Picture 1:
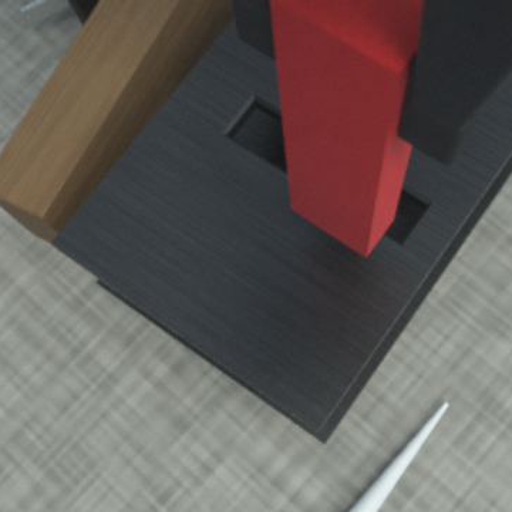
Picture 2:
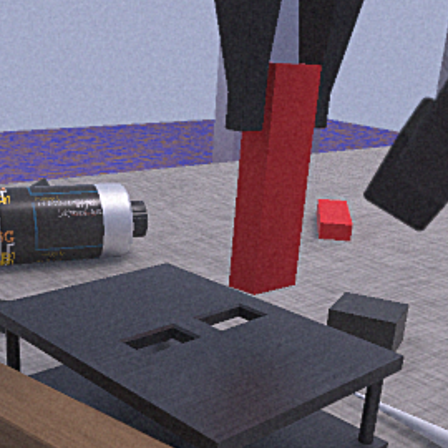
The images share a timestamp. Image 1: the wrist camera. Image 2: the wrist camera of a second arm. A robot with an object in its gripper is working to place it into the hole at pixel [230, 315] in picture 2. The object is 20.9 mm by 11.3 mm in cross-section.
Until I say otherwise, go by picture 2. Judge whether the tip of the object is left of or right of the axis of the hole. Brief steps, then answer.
Leading end at (262, 285), hole at (230, 315)
Gap along the axis ≈ 15.9 mm
Pushed straight in, it lands at (258, 329)
Its miss has a component of 28.2 px right
Scale that way ≈ 2.86 px/mm
Offset = 28.2 / 2.86 = 9.9 mm
Answer: right
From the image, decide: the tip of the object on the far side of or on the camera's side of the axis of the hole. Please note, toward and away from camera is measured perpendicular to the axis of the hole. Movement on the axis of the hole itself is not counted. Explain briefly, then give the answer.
Picture 2: leading end at (262, 285), hole at (230, 315)
Picture 1: leading end at (342, 214), hole at (377, 199)
Let g be the gap along the axis, d the offset away from picture 2's camera, and s the offset to the right in picture 2
s ≈ 9.9 mm
In picture 2 it looks 10.9 mm out along the axis: 0.93 g + 0.37 d - 0.01 s = 10.9
In picture 1 it looks -7.9 mm across the axis (right is positive): 0.98 d + 0.18 s = -7.9
Solving: g = 15.8 mm, d = -9.9 mm
Answer: camera's side
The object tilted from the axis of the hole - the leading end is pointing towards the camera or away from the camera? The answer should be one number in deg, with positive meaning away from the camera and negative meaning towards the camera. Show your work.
If it were straight, the object would be seen about 70° from end-on
It's seen about 73° from end-on
Its tail end leans 73 - 70 = 3° away from the camera, so its leading end points towards the camera
Answer: -3
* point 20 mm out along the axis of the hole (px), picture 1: (379, 162)
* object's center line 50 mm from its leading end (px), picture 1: (350, 91)
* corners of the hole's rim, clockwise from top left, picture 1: (355, 159), (427, 202), (400, 240), (328, 196)
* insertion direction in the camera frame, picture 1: [0.06, 0.24, 0.97]
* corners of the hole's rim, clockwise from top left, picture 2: (196, 317), (239, 304), (264, 314), (221, 328)
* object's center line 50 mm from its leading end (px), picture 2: (277, 132)
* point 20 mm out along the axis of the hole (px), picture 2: (235, 262)
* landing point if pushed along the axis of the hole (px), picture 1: (343, 239)
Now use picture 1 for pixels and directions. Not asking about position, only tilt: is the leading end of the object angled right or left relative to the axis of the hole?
left
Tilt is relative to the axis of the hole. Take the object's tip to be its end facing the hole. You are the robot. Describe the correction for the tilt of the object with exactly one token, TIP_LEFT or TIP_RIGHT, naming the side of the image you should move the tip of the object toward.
TIP_RIGHT
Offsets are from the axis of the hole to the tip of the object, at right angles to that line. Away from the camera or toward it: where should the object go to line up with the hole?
Away from it
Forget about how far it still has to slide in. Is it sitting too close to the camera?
Yes
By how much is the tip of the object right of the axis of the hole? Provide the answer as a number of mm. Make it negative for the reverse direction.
-8.6
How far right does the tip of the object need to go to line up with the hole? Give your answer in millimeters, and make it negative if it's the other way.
8.6
